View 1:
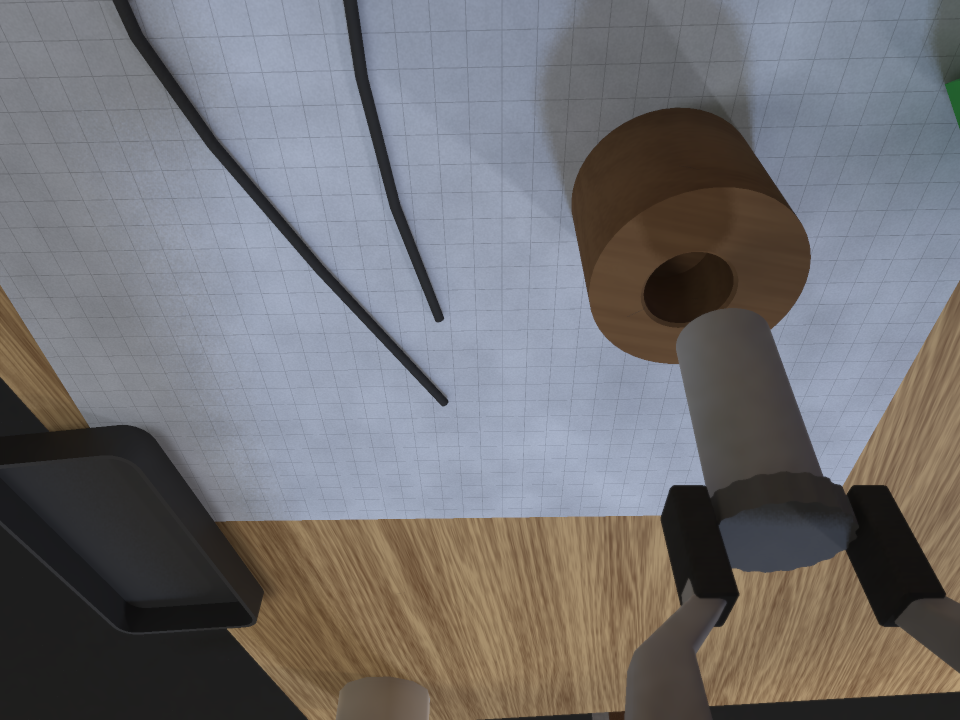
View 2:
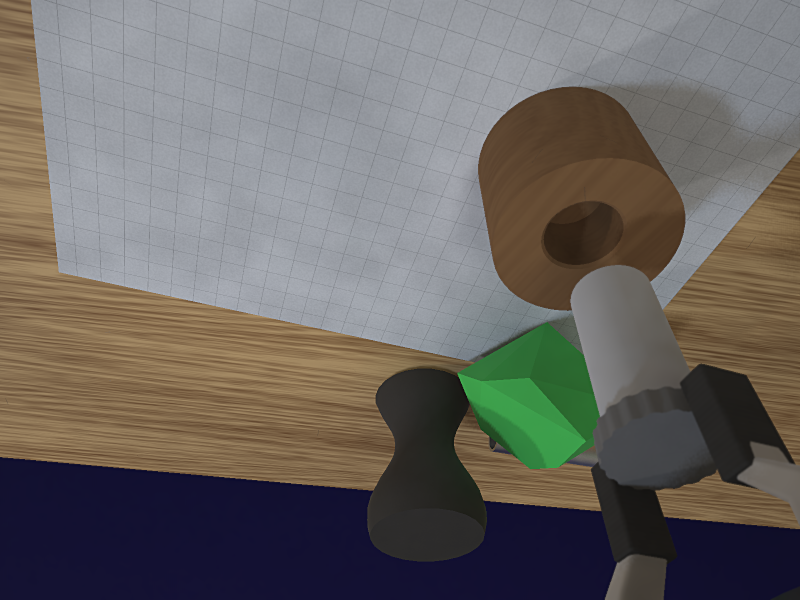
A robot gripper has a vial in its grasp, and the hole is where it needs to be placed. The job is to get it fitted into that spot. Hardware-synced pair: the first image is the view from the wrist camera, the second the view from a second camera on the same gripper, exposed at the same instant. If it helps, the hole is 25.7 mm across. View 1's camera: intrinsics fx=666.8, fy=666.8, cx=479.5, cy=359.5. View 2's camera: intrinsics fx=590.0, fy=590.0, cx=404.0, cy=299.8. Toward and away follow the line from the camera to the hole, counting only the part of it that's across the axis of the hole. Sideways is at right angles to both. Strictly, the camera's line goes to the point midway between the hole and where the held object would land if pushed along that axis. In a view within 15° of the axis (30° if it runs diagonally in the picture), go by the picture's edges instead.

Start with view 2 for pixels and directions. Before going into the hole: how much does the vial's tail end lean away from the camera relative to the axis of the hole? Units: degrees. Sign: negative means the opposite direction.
-4.8
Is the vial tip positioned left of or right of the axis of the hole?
Right
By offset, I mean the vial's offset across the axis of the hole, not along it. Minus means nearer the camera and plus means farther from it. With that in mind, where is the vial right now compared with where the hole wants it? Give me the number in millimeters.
+3.8 mm
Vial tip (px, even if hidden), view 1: [721, 338]
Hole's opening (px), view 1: [689, 291]
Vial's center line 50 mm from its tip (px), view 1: [770, 508]
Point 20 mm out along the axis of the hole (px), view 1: [706, 335]
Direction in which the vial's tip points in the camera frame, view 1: [0.05, -0.73, 0.68]
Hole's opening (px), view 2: [584, 236]
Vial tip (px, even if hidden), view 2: [610, 295]
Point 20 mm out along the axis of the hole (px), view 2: [598, 276]
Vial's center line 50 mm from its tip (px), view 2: [656, 427]
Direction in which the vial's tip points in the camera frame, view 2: [0.05, -0.63, 0.78]
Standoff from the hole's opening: 25.3 mm
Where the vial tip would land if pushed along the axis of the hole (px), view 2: [590, 243]
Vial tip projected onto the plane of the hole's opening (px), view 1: [698, 281]
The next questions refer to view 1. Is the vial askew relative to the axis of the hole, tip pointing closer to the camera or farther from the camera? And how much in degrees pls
Closer, 2.4°
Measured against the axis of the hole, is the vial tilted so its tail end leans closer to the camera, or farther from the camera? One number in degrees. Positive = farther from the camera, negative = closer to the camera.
2.4
